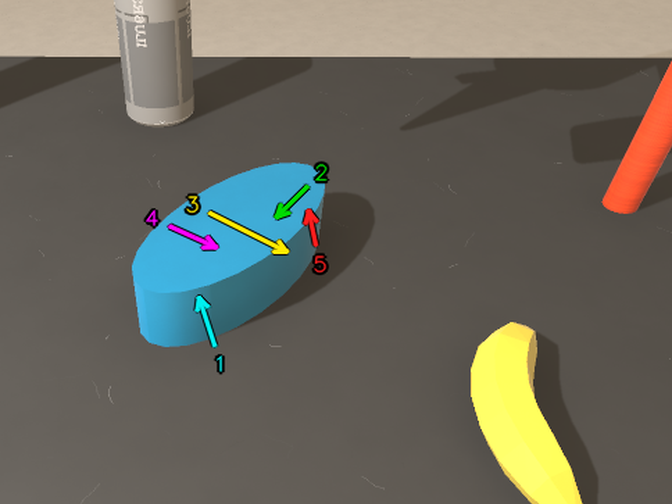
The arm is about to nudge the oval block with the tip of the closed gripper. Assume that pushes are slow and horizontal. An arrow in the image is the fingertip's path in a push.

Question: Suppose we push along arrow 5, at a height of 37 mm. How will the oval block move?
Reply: It slides, and turns counterclockwise by about 10° (seen from above).
